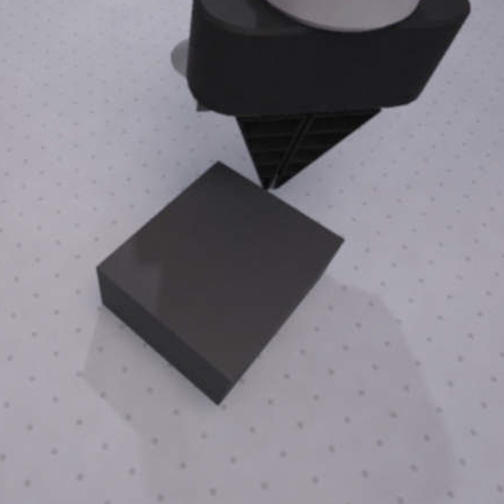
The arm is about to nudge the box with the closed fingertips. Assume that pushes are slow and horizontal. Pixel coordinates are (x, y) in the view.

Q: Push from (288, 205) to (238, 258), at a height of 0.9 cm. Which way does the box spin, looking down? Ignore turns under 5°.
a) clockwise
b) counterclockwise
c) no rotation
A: c
